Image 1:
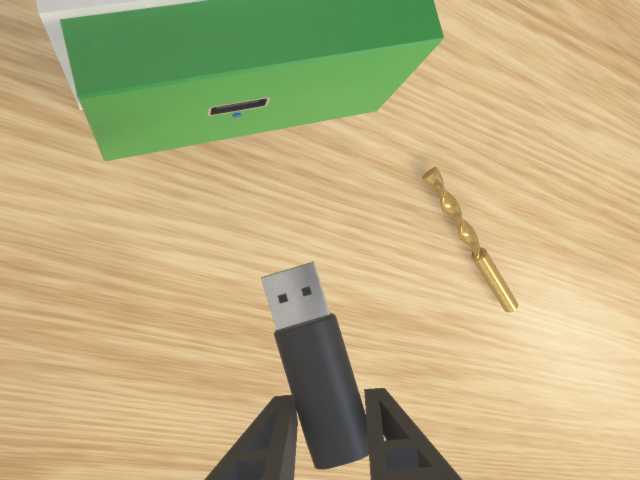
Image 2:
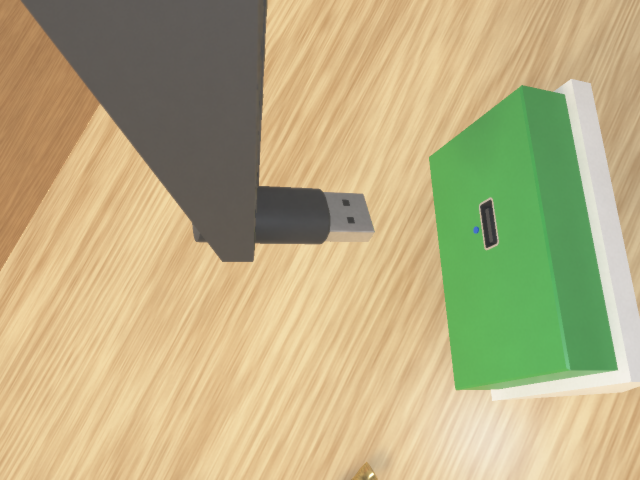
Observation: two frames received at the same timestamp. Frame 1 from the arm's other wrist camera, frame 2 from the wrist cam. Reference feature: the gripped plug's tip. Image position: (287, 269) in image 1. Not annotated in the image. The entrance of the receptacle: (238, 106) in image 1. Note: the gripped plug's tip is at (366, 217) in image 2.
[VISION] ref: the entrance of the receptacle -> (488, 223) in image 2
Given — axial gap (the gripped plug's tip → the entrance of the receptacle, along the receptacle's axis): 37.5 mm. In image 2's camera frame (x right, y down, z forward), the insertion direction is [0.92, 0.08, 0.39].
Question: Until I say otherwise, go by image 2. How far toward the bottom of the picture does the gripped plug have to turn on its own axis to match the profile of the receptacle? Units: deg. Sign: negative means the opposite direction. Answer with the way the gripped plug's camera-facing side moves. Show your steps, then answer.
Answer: Across its tip, its midline runs from (360, 198) to (372, 237)
Matched to the receptacle, that would run from (363, 195) to (369, 240)
So it's rolled about 17° toward the top of the picture
=> 17
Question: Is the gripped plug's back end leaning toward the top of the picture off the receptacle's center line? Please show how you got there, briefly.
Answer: Tip at (366, 217)
20 mm back along its center line: (289, 215)
If it were straight, that would be at (290, 209)
The difference has a component of 5.6 px toward the bottom of the picture
At about 4.24 px/mm, that's 5.6 / 4.24 = 1.3 mm
Its back end leans asin(1.3 / 20) = 4° that way, so its tip points toward the top of the picture
=> no
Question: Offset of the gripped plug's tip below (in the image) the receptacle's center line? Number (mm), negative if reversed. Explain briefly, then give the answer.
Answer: Tip at (366, 217), receptacle at (488, 223)
Gap along the axis ≈ 37.5 mm
Pushed straight in, it lands at (489, 230)
Its miss has a component of 6.3 px toward the bottom of the picture
Scale that way ≈ 3.69 px/mm
Offset = 6.3 / 3.69 = 1.7 mm
=> 1.7
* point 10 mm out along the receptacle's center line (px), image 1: (249, 149)
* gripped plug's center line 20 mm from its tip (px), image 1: (314, 357)
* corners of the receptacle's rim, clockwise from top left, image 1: (211, 107), (268, 97), (264, 105), (209, 115)
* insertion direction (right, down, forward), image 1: [-0.25, -0.97, 0.08]
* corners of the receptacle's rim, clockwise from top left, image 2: (479, 205), (491, 198), (497, 243), (485, 248)
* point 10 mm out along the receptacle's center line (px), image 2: (458, 220)
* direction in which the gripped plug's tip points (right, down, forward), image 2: [0.93, 0.01, 0.37]
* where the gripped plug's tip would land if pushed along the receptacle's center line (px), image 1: (246, 105)
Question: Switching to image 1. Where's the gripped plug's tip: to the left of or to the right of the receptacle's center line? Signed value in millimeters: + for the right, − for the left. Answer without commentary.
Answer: 1.8
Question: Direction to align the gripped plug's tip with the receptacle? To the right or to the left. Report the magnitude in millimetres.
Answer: left, 1.8 mm
